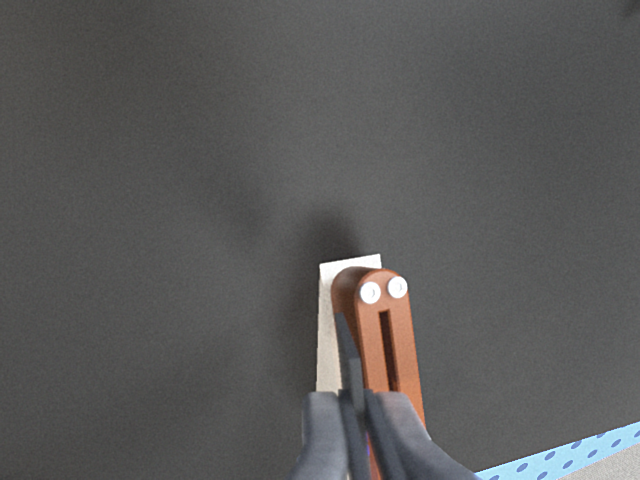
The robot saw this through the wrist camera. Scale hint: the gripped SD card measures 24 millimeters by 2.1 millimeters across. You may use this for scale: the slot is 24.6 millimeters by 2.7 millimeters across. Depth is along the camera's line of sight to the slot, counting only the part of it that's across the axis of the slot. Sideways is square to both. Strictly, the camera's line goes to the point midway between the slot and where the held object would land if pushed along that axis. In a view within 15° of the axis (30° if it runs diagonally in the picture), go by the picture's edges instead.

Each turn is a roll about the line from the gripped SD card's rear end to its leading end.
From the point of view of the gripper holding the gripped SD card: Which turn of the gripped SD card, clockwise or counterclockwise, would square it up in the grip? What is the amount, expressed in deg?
clockwise, 7.5 degrees

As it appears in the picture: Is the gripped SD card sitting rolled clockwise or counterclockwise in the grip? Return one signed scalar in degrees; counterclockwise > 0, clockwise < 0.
+7.5

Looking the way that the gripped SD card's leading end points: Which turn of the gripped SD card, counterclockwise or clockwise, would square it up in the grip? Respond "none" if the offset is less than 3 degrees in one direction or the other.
clockwise
